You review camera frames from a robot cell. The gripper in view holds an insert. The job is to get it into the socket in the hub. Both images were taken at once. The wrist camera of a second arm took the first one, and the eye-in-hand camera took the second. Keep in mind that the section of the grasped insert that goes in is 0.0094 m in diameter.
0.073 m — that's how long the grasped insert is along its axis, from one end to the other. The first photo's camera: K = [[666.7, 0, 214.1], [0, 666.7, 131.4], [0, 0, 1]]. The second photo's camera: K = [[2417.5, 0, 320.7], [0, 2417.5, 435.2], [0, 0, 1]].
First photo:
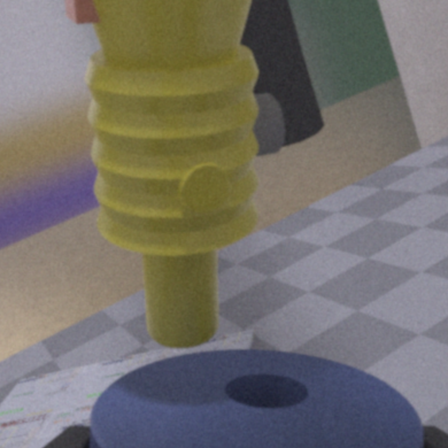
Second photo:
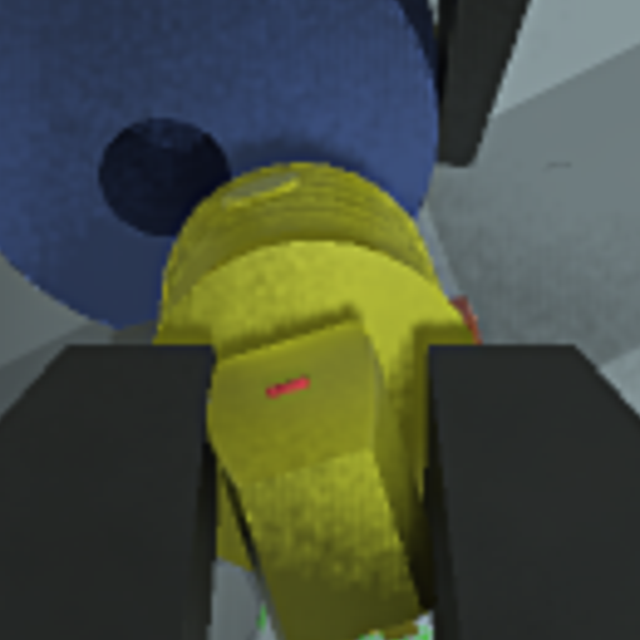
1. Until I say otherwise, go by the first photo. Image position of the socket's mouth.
(266, 390)

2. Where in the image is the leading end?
(183, 327)

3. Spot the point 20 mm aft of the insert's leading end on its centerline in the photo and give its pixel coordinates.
(176, 185)

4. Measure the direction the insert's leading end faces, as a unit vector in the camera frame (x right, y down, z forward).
[0.02, 0.95, 0.32]

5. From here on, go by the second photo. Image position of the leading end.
(293, 253)

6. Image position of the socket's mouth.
(165, 178)

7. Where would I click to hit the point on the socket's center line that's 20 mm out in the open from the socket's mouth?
(143, 302)

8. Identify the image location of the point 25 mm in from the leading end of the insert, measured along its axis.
(303, 328)

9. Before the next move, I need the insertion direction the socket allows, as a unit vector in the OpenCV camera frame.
[0.02, -0.55, 0.84]

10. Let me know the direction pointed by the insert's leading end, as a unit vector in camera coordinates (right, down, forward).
[-0.04, -0.28, 0.96]

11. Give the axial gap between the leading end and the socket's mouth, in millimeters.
7.4 mm

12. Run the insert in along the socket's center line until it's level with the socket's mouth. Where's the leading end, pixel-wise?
(296, 208)

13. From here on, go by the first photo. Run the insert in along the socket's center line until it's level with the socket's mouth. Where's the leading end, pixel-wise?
(182, 384)

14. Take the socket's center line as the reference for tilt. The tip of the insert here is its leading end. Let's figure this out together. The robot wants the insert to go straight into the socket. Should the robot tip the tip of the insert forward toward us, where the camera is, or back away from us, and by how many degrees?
Forward toward us, 17 degrees.

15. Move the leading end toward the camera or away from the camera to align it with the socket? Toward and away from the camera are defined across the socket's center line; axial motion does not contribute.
toward

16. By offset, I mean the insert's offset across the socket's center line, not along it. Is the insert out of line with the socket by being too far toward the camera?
No

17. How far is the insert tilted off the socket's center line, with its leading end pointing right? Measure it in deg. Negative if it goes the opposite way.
1

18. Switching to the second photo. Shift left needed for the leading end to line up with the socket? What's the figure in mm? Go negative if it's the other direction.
10.8

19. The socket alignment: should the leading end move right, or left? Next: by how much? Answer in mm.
left, 10.8 mm
